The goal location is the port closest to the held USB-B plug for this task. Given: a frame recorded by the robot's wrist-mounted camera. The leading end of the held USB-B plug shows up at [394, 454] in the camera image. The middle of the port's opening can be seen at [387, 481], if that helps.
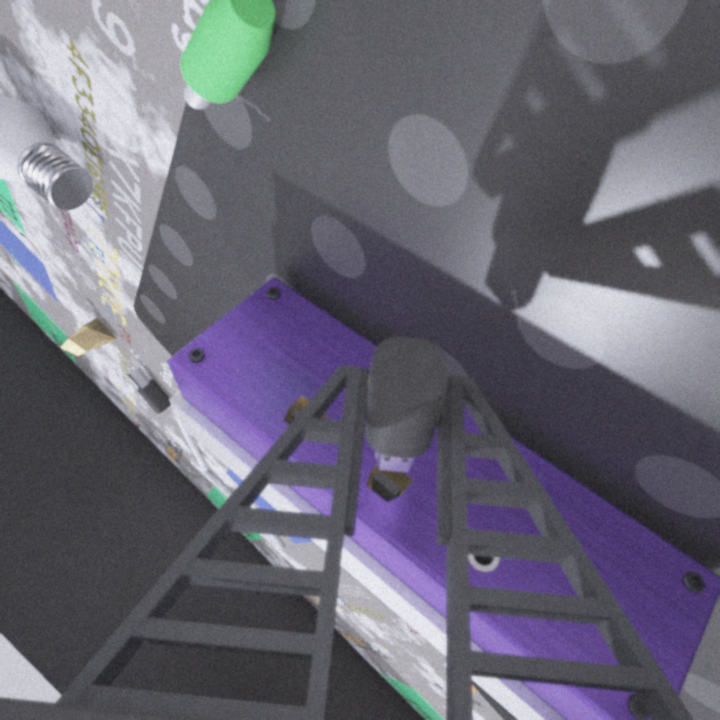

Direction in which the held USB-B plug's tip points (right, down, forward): [-0.03, 0.57, 0.82]
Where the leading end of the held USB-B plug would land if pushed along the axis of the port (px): [390, 477]

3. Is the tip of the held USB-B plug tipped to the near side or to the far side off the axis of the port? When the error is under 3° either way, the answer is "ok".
ok

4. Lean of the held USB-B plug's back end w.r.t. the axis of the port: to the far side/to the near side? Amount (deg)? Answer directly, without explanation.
1° to the near side
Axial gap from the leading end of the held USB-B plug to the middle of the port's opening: 12 mm

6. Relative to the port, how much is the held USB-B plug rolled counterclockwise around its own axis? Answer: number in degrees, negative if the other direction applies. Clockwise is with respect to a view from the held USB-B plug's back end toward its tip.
+34

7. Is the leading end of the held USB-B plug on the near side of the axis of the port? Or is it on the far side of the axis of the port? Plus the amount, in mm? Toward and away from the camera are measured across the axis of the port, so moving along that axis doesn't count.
1 mm to the far side

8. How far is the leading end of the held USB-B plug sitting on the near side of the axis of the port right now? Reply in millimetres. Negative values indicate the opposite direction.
-1

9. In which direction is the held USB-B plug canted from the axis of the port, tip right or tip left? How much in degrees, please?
0°
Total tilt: 1°
